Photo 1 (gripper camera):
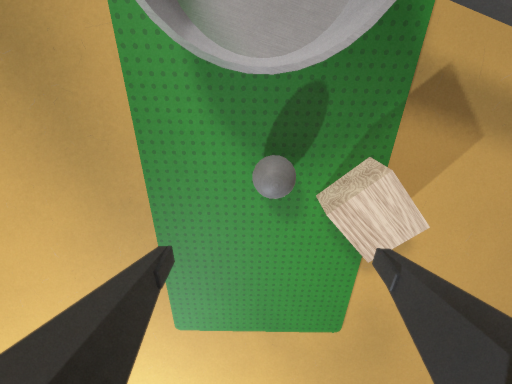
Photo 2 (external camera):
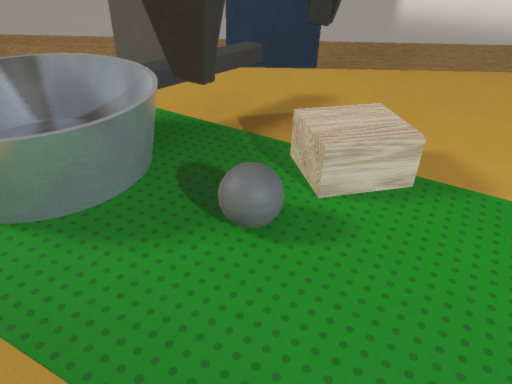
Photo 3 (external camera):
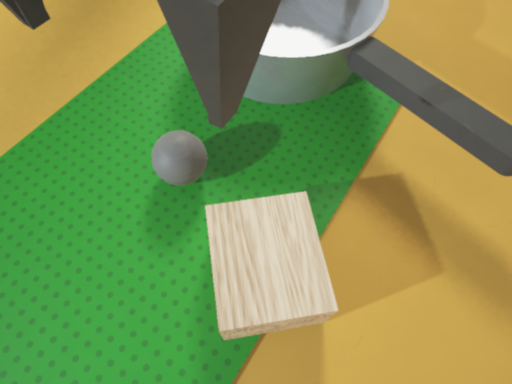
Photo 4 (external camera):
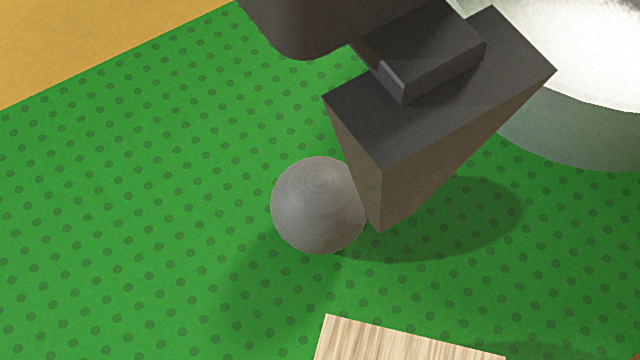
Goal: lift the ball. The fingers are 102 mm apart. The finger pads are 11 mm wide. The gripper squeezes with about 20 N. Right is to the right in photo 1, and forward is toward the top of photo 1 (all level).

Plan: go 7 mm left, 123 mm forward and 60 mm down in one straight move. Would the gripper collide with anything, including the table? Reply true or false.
true
